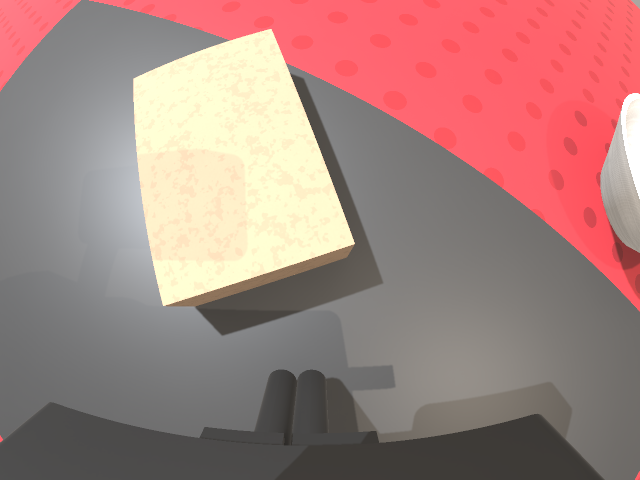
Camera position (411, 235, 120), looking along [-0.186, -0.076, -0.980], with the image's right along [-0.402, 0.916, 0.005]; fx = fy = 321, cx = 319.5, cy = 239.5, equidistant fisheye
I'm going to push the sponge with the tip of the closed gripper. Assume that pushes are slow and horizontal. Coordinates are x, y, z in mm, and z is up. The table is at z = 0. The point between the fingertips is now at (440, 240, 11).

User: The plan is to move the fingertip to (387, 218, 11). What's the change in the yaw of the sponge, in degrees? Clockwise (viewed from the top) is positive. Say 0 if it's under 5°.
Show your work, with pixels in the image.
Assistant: The push goes from (297, 387) to (301, 222).
In the image, it goes mostly up.
The center of mass is at (228, 157).
The push's line passes right of the center of mass.
Pushing up, right of the center of mass, turns it counterclockwise.
Answer: -12
